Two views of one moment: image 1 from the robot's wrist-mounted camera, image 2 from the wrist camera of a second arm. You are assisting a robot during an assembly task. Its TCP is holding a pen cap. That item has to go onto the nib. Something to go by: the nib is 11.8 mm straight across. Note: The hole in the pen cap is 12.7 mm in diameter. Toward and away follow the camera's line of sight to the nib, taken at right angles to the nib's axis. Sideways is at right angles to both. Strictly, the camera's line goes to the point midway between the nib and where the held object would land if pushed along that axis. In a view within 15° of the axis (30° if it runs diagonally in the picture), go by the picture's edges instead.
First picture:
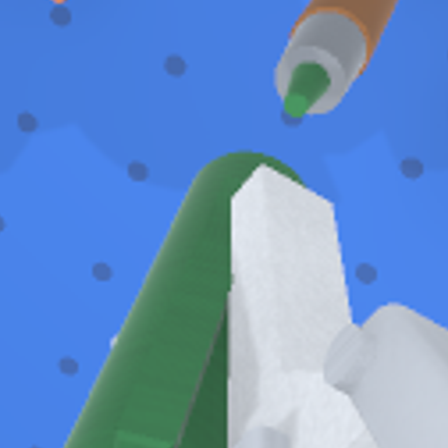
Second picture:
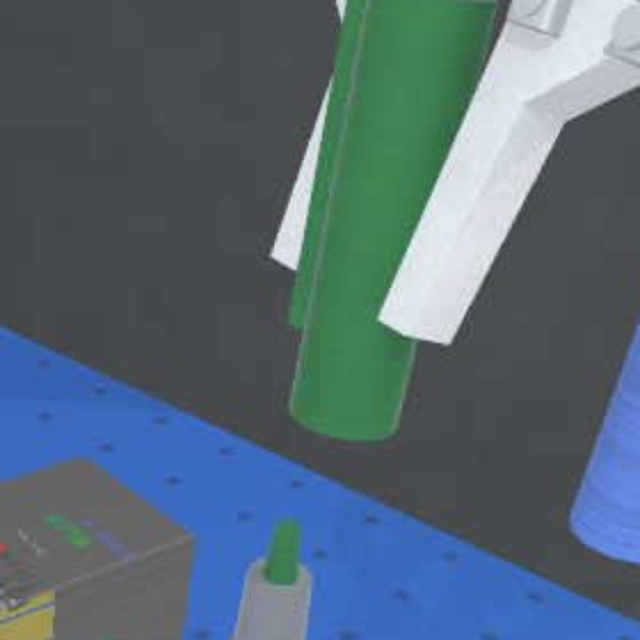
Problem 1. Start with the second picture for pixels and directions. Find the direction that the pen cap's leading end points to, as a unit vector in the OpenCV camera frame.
[-0.13, 0.85, 0.51]

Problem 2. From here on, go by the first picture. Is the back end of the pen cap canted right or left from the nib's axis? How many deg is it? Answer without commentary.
Right, 4°

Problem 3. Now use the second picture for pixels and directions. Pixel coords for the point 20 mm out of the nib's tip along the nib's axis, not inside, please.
(307, 412)

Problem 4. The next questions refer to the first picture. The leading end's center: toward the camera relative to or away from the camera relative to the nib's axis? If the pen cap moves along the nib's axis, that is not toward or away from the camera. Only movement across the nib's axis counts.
Away

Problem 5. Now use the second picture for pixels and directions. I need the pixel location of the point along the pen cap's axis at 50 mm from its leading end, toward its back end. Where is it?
(419, 57)

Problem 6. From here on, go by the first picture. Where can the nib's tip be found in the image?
(295, 105)

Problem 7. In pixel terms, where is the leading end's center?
(250, 209)

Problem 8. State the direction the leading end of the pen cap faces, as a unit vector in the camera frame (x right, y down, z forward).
[0.13, -0.26, 0.96]

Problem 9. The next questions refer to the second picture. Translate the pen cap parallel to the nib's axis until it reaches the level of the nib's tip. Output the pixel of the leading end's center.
(320, 537)

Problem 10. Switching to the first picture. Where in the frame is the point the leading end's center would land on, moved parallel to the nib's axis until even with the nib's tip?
(288, 141)

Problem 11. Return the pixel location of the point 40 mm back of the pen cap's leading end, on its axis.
(175, 413)

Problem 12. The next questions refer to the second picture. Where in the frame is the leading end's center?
(342, 418)

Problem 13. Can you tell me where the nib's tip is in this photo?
(288, 525)
